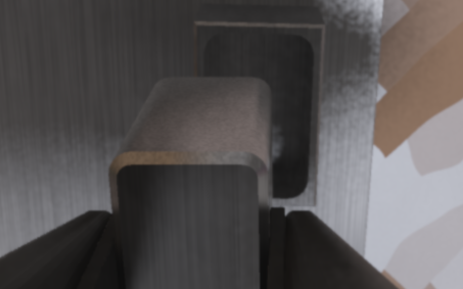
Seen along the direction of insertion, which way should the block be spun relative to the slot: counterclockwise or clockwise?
It should be spun clockwise.
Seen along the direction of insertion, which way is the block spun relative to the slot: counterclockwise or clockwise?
It's spun counterclockwise.
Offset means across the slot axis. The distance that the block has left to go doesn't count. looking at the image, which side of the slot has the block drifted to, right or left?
left
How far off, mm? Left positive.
5 mm
